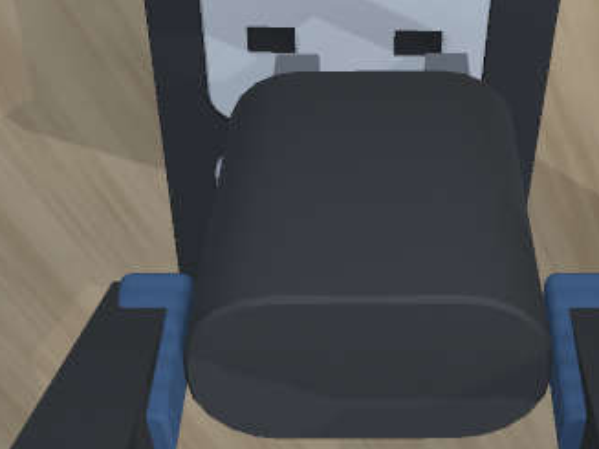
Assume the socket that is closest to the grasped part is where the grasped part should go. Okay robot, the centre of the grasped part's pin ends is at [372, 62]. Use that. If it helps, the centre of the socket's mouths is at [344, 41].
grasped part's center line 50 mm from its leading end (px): [368, 330]
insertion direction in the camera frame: [0.00, -0.57, 0.82]
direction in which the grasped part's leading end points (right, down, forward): [-0.01, -0.50, 0.86]
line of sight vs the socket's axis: 39°
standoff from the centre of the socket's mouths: 2.0 mm
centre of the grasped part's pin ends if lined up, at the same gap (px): [344, 50]
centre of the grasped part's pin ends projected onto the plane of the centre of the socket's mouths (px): [372, 54]

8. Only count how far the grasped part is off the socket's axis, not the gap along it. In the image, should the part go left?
Yes

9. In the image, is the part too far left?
No

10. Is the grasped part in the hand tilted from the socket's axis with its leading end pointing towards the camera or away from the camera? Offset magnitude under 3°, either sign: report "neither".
away

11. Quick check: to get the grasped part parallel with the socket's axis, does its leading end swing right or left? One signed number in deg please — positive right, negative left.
0

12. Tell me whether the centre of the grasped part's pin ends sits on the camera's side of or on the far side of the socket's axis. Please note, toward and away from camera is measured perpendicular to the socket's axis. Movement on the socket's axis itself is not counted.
far side
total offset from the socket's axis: 4.8 mm
